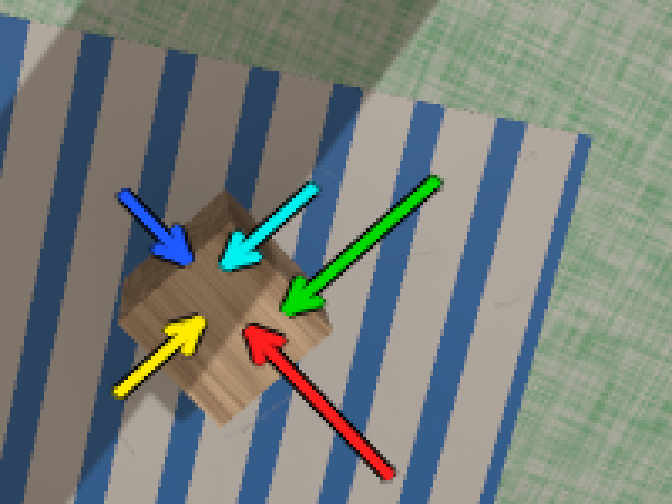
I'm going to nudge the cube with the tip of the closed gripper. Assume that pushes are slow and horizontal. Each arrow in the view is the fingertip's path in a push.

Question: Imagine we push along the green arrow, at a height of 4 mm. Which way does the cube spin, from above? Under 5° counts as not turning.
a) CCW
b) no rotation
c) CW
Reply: c
